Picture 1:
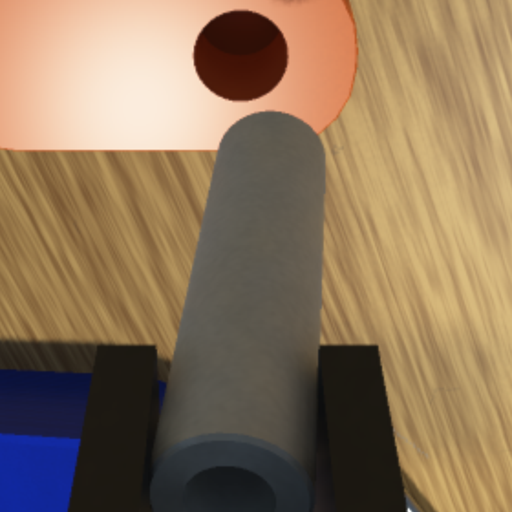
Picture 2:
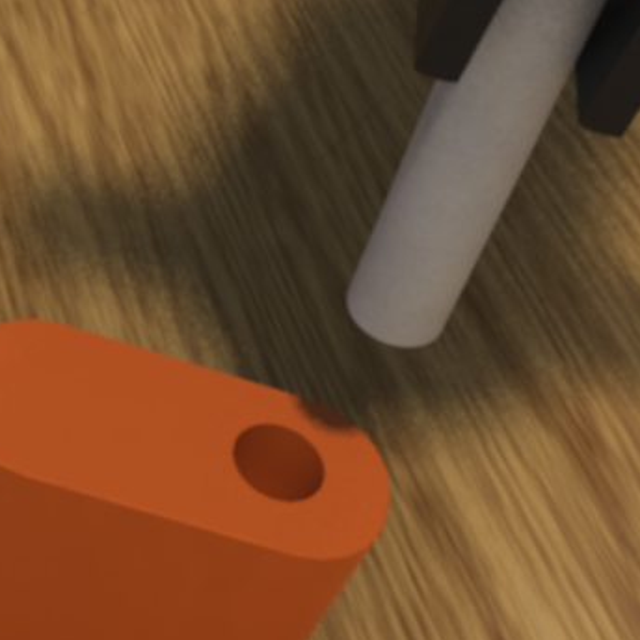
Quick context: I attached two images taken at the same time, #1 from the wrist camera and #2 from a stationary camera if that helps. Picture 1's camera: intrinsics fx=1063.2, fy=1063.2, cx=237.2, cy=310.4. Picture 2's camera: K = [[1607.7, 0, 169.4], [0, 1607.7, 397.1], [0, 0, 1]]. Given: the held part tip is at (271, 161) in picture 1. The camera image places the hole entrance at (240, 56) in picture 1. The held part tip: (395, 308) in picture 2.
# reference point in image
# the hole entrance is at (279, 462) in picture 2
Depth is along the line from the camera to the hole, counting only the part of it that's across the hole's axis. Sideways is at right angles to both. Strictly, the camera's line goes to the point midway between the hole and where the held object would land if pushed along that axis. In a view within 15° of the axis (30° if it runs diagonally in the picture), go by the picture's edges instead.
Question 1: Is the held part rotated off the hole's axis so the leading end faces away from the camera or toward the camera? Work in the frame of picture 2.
Away
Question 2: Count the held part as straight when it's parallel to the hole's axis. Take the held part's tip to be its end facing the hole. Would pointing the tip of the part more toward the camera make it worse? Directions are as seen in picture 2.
No
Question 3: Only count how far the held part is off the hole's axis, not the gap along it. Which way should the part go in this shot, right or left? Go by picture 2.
It should go left.
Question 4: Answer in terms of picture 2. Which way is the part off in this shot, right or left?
It's off to the right.
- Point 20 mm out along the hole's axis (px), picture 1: (241, 118)
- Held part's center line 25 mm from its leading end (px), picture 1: (255, 289)
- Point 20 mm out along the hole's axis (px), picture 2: (333, 365)
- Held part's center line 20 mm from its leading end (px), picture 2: (452, 184)
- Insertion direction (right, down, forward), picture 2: [-0.28, 0.62, 0.73]
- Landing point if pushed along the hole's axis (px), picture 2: (302, 468)
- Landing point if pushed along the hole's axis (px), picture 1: (265, 55)
